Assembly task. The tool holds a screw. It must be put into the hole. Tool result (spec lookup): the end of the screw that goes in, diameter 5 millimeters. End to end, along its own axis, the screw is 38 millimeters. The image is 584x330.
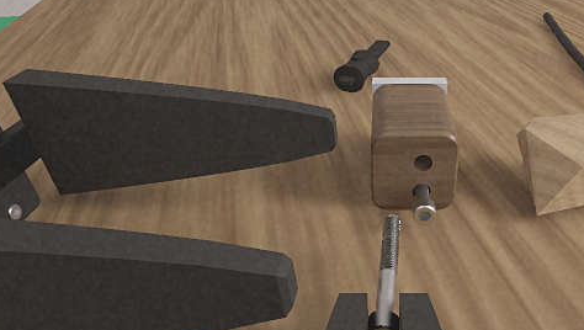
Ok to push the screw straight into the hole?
Not yet. Tilt the screw's tail end 5 degrees to the right and 10 degrees nearer to the camera, pivoting on its tip. Shift the screw 11.0 mm to the right and 2.3 mm nearer to the camera. Then push it straight in.
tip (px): (392, 220)
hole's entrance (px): (423, 163)
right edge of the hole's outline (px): (432, 162)
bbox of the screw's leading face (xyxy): [384, 214, 400, 225]
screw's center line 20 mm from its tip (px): (387, 274)
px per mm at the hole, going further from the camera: 2.6
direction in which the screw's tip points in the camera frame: [0.07, -0.70, 0.71]
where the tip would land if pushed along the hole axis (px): (391, 171)
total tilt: 11 degrees
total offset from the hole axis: 11.3 mm
